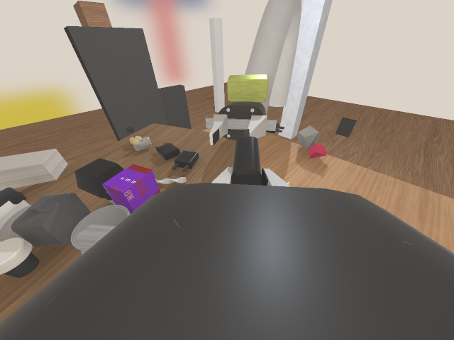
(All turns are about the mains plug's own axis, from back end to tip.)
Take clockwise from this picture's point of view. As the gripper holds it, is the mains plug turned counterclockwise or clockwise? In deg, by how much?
Counterclockwise, 8 deg
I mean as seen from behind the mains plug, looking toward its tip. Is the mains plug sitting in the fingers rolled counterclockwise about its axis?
Yes
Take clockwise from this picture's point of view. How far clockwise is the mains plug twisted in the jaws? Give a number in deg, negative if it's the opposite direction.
-8
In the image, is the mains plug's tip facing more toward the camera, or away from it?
Away
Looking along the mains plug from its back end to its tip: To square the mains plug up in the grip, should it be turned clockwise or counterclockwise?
Clockwise
